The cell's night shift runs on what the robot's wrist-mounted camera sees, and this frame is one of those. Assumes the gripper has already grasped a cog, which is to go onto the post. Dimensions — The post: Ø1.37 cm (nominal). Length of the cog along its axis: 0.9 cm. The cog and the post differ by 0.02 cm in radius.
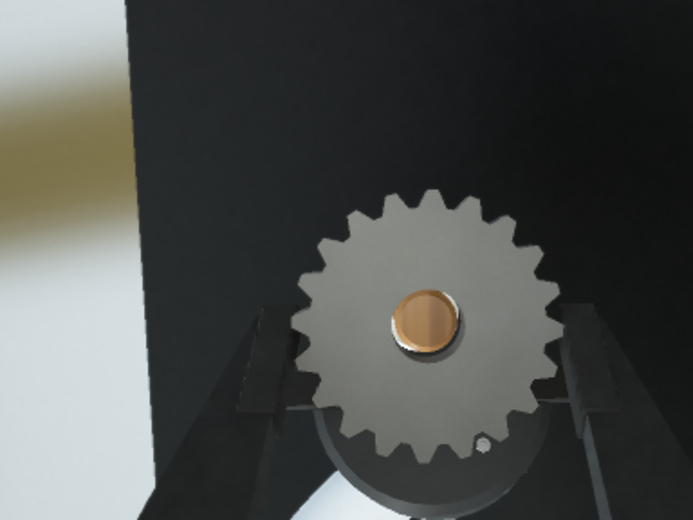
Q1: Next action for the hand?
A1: Move the cog 0.0007 m right and 0.0012 m down in the image. Then push it straight on.

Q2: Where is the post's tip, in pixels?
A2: [426, 321]

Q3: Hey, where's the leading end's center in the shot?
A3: [425, 321]

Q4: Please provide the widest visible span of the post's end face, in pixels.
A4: 52 px

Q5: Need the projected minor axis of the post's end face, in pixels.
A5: 51 px

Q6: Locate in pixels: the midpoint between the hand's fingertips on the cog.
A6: [428, 316]

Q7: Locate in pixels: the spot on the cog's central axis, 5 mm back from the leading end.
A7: [427, 324]

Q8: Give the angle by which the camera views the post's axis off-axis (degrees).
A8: 7°

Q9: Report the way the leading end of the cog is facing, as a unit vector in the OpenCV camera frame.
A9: [-0.04, 0.00, 1.00]

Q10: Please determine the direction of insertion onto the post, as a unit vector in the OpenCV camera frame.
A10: [-0.04, 0.00, 1.00]

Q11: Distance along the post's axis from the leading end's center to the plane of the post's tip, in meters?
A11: Unclear when looking along the axis: roughly 0.0040 to 0.0230 m. A side view would settle it.

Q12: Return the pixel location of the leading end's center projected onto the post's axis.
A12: [429, 327]

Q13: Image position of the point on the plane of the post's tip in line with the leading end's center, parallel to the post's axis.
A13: [422, 315]

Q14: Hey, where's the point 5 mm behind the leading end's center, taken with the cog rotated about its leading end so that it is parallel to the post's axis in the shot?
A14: [427, 324]
